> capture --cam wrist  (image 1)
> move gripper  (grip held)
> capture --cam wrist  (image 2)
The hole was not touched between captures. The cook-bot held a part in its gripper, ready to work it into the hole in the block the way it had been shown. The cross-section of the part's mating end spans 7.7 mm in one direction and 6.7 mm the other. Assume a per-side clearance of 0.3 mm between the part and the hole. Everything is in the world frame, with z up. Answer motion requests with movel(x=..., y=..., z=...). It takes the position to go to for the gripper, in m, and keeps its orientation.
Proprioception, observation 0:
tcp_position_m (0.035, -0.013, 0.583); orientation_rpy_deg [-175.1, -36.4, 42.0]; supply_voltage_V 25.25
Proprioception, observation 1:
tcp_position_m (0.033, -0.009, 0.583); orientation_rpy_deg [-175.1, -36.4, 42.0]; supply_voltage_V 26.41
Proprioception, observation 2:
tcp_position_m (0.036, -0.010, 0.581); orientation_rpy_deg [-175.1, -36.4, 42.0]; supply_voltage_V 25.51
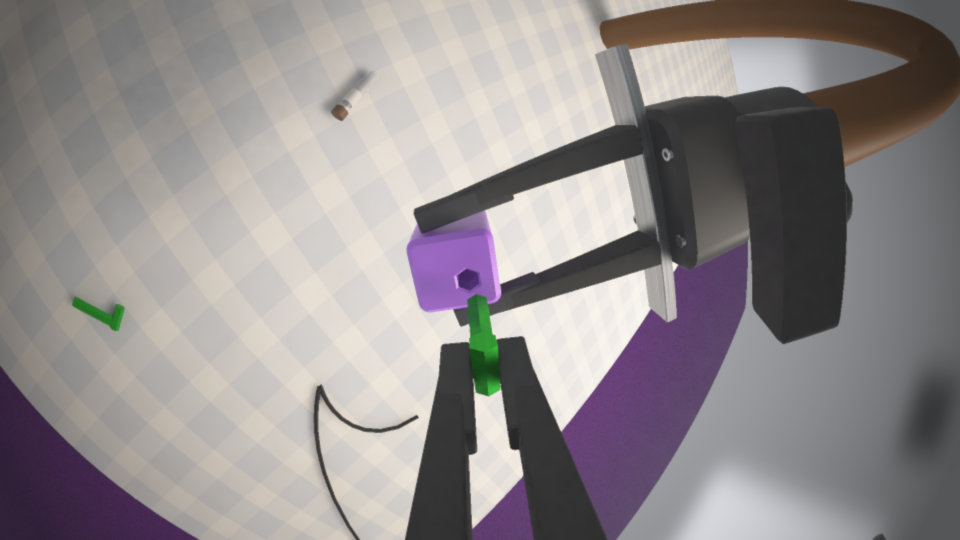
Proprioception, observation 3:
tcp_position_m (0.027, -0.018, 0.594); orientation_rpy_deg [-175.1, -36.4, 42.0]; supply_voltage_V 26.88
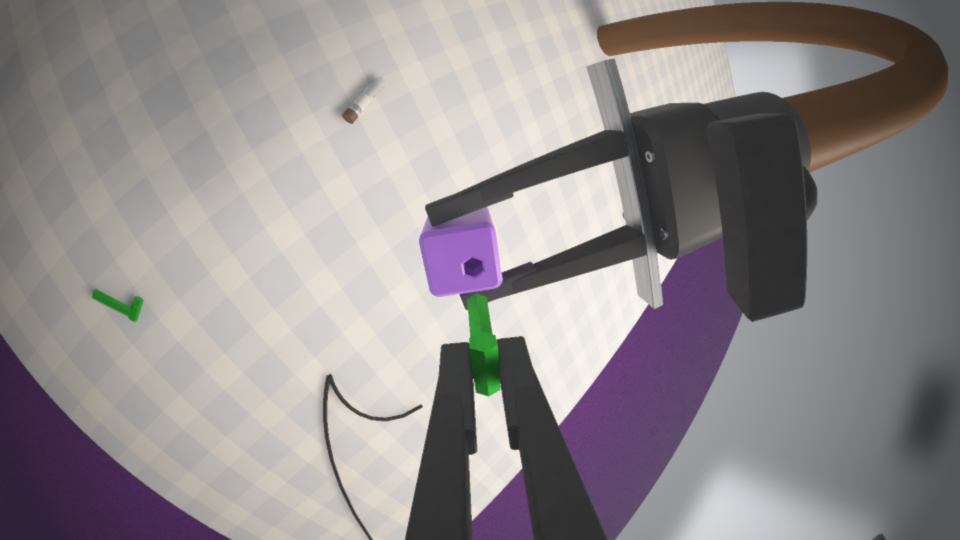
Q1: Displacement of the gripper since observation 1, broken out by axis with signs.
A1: (-0.006, -0.009, 0.011)
